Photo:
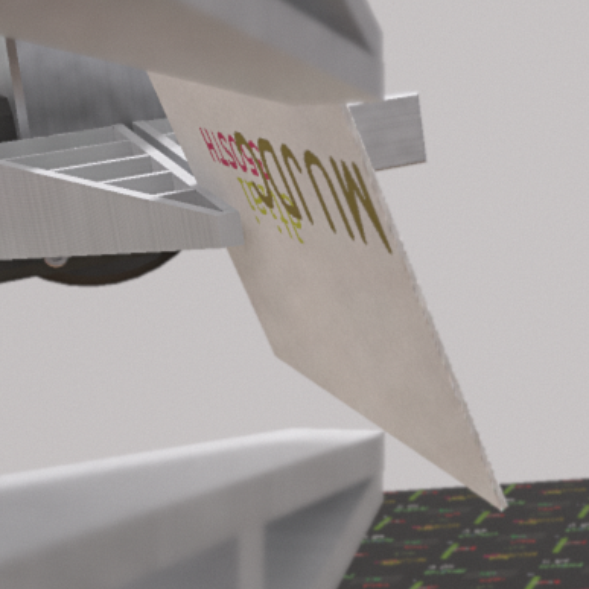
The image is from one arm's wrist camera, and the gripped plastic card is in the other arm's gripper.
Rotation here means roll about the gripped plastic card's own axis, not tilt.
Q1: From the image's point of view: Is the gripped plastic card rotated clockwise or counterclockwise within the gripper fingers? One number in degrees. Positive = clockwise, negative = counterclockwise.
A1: -15
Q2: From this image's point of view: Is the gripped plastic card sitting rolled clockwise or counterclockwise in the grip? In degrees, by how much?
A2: 15° counterclockwise
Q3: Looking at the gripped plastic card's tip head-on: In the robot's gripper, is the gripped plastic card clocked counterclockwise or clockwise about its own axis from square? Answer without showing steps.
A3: counterclockwise
